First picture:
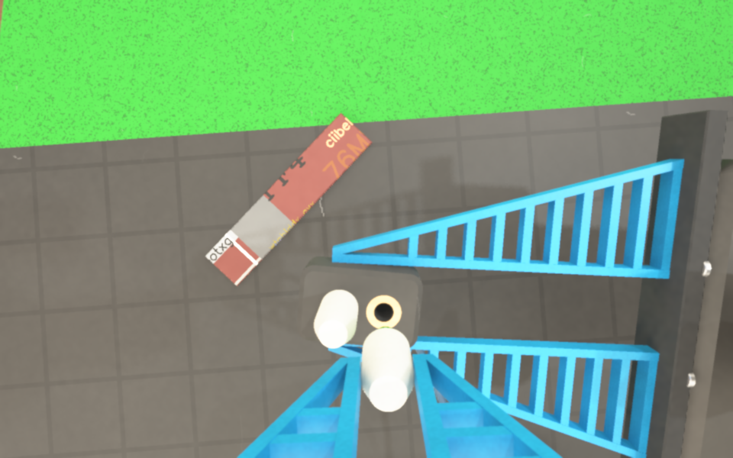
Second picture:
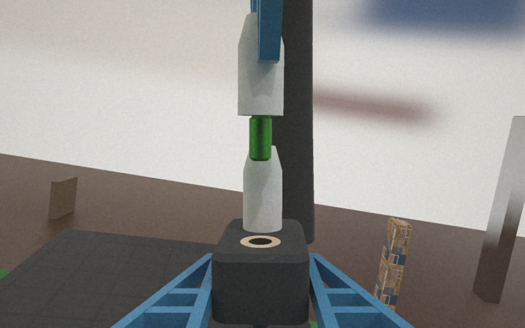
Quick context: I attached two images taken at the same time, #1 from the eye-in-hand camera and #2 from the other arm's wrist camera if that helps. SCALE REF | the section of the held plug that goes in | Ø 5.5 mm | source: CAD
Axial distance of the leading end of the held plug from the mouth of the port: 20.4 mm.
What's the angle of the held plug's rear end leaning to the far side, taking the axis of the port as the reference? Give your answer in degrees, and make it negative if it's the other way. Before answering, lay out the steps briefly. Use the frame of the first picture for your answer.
If it were straight, the held plug would be seen about 19° from end-on
It's seen about 19° from end-on
Its rear end leans 19 - 19 = 0°
=> 0

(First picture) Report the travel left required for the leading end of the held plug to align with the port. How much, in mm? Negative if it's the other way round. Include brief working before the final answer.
Leading end at [385, 335], port at [383, 312]
Gap along the axis ≈ 20.4 mm
Pushed straight in, it lands at [384, 312]
Its miss has a component of 0.5 px right
Scale that way ≈ 3.42 px/mm
Offset = 0.5 / 3.42 = 0.1 mm
=> +0.1

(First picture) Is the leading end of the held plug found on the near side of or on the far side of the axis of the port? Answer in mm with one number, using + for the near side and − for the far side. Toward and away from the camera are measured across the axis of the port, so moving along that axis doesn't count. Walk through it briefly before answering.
The first picture: leading end at [385, 335], port at [383, 312]
The second picture: leading end at [260, 160], port at [260, 241]
Let g be the gap along the axis, d the offset away from the first picture's camera, and s the offset to the right in the first picture
s ≈ 0.1 mm
In the first picture it looks 5.8 mm out along the axis: 0.28 g + 0.96 d = 5.8
In the second picture it looks 19.4 mm out along the axis: 0.96 g - 0.03 d - 0.29 s = 19.4
Solving: g = 20.2 mm, d = 0.1 mm
=> -0.1
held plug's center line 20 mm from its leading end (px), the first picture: [386, 365]
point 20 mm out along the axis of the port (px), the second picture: [260, 162]
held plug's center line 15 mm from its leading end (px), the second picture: [260, 98]
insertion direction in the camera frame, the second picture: [0.00, 1.00, 0.10]
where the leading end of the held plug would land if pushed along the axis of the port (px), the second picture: [260, 241]
